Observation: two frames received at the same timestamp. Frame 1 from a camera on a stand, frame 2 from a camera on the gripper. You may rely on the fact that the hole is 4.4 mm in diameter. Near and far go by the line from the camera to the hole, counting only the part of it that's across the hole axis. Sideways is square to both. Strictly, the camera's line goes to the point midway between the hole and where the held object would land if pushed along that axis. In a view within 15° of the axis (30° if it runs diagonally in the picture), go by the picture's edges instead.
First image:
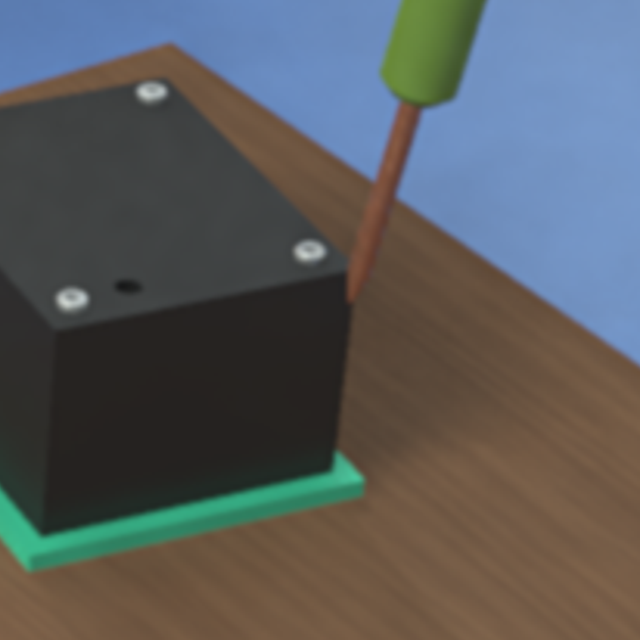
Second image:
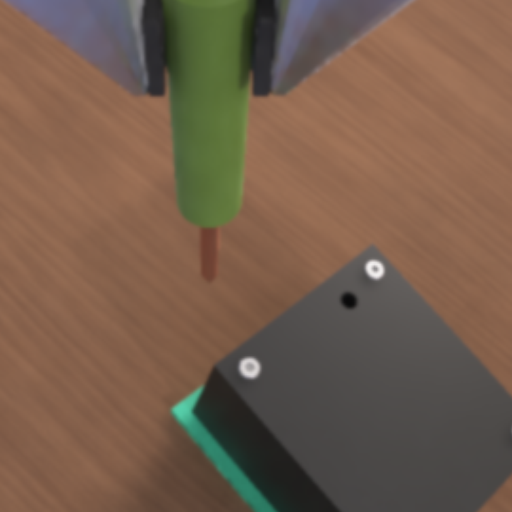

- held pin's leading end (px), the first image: (350, 302)
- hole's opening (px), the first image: (128, 286)
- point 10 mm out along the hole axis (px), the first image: (133, 229)
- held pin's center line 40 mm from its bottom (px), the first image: (422, 70)
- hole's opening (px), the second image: (349, 300)
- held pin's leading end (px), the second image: (209, 282)
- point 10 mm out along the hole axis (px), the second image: (362, 282)
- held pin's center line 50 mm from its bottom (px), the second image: (209, 163)
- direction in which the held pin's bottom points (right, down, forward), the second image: [-0.02, 0.45, 0.89]
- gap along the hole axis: 4.5 mm
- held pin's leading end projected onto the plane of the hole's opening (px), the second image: (206, 290)
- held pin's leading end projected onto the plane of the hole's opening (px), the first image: (347, 327)
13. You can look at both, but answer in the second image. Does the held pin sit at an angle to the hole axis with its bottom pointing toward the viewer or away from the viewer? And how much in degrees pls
away, 6 deg
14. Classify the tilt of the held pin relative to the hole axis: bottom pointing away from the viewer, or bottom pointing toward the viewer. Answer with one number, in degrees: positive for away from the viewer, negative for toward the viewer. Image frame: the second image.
6
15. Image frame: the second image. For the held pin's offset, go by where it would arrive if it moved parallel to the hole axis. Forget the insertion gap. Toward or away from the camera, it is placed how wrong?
Too much toward the camera
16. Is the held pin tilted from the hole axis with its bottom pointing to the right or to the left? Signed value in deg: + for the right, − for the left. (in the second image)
7
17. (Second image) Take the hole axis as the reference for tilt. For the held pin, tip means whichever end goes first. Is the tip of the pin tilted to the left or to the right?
The tip is tilted to the right.
